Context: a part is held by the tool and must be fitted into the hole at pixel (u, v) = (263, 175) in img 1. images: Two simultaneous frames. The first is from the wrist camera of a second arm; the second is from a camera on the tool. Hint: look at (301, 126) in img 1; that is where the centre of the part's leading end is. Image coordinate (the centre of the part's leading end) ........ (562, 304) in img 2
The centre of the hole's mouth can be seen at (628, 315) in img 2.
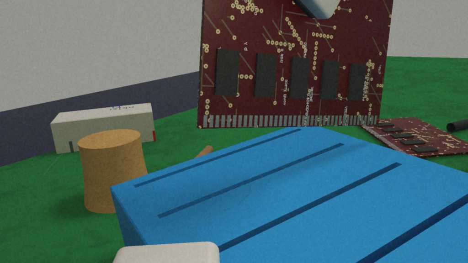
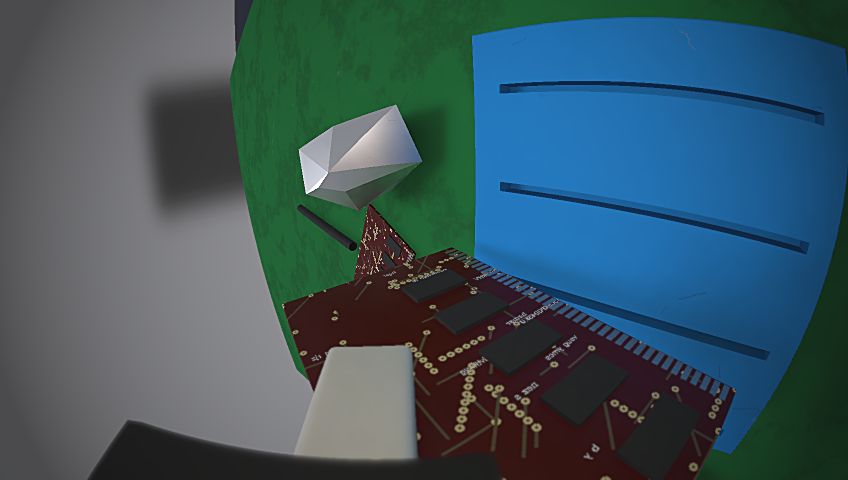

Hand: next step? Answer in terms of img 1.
Tilt the part's tail end 9° left and 13° to the near side, pivoting on its leading end. Shift the part 15.0 mm left and 2.3 mm to the near side. Then guide it straight in.
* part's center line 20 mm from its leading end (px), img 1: (306, 68)
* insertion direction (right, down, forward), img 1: [0.12, 0.93, 0.34]
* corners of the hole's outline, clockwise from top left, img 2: (499, 272), (767, 351), (763, 360), (499, 279)
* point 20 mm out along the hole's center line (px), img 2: (608, 359)
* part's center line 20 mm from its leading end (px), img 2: (492, 347)
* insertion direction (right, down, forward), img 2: [0.70, -0.25, 0.67]
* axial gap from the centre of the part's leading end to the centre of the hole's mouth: 16.9 mm
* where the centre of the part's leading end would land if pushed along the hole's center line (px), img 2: (586, 277)
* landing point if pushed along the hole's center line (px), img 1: (304, 169)
